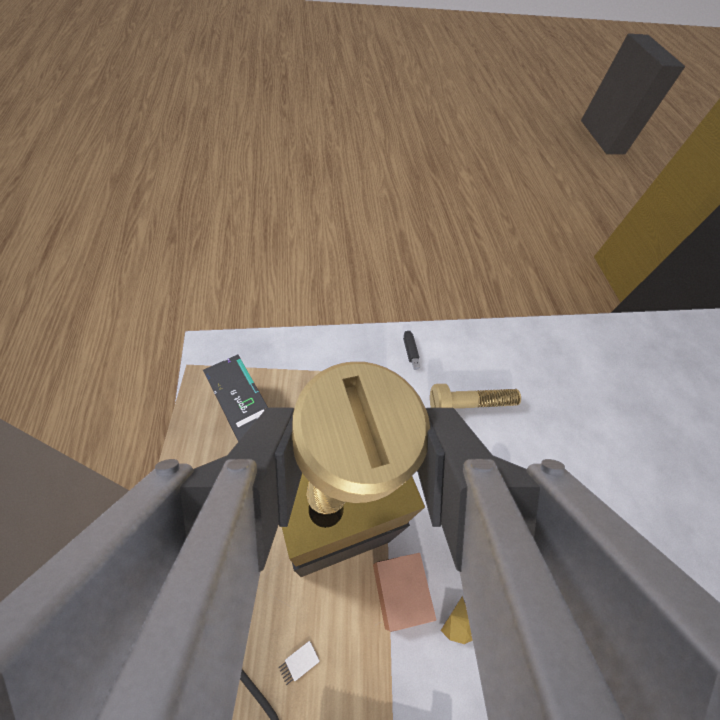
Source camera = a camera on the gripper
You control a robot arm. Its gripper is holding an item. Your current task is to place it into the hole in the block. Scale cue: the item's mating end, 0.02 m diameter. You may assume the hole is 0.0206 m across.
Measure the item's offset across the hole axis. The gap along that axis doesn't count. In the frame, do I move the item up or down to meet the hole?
up
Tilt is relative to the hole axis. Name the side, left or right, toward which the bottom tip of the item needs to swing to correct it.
right
